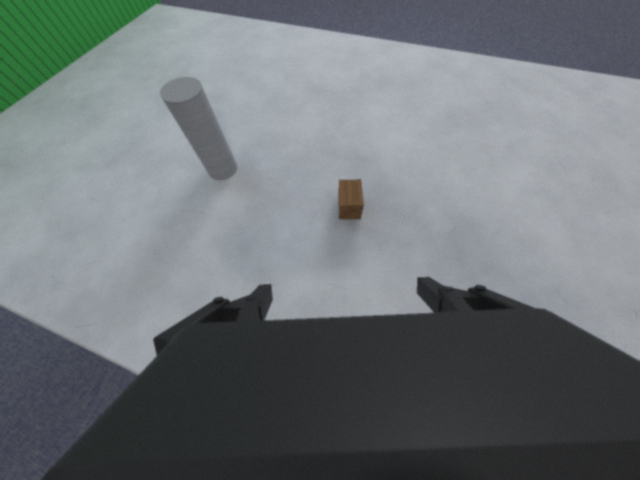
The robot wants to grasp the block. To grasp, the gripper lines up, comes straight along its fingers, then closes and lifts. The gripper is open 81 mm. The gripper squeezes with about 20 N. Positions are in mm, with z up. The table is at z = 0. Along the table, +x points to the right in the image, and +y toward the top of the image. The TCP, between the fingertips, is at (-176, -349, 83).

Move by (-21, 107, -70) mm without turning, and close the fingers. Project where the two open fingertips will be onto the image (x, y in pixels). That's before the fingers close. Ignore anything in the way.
(274, 206) and (355, 202)

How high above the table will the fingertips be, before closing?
13 mm

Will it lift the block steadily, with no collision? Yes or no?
No

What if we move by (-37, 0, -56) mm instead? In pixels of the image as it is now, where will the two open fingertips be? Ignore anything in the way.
(238, 312) and (344, 307)

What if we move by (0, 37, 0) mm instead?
(277, 234) and (406, 228)

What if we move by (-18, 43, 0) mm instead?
(250, 225) and (376, 219)

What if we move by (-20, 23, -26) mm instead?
(253, 270) and (370, 264)

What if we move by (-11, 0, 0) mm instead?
(252, 292) and (396, 285)

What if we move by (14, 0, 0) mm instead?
(297, 292) and (442, 285)

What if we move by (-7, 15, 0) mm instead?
(262, 267) and (399, 260)
